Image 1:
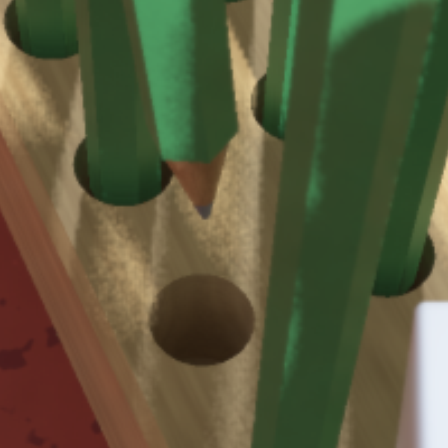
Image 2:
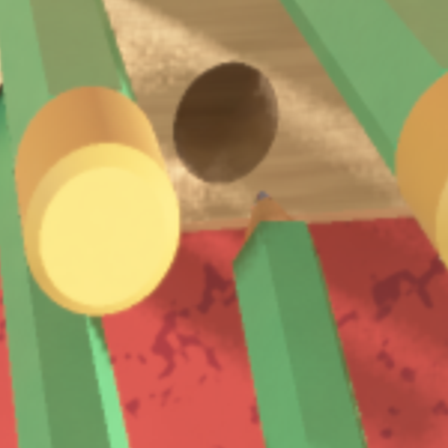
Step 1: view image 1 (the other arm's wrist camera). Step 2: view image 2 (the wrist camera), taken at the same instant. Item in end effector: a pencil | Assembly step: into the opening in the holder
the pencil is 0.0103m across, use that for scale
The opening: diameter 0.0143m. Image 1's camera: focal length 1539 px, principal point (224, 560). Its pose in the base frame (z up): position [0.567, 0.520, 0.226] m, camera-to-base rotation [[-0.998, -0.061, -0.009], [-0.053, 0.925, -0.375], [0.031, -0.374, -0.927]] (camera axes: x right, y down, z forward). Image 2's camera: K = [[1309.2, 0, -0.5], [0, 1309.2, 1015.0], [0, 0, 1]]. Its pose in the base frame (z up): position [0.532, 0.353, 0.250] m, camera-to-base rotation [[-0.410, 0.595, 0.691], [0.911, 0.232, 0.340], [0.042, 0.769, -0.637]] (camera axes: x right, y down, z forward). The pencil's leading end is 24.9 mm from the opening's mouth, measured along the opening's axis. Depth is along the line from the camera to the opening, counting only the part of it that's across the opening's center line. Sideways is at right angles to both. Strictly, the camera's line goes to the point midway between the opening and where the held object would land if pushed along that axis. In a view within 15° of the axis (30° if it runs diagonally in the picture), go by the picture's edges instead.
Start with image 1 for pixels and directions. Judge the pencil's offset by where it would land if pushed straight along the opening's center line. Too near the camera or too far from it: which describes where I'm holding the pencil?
Too near the camera.

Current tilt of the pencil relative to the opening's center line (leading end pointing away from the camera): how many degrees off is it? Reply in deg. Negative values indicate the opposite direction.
-0.5

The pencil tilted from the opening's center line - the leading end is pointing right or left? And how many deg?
right, 6.2°

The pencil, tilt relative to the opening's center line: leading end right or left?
right
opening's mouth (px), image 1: (201, 319)
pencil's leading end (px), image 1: (205, 215)
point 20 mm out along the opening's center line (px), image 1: (204, 234)
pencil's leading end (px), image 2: (261, 195)
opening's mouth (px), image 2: (225, 124)
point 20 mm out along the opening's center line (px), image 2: (250, 178)
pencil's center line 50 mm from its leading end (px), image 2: (312, 429)
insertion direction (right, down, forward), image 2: [-0.04, -0.77, 0.64]
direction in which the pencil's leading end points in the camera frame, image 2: [0.01, -0.83, 0.56]
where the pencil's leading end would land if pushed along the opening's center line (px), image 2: (230, 127)
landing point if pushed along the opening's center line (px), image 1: (201, 324)

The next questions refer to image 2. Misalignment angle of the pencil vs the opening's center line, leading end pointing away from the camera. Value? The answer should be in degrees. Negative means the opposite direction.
-3.0

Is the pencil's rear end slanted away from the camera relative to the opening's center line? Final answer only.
yes
